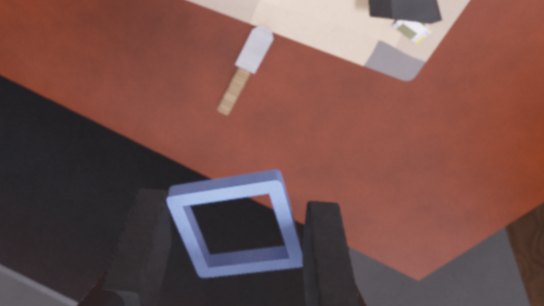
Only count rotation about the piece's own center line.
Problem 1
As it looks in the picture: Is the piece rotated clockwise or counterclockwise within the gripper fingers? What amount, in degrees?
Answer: Counterclockwise, 16 deg
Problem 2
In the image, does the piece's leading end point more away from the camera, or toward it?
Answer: Away
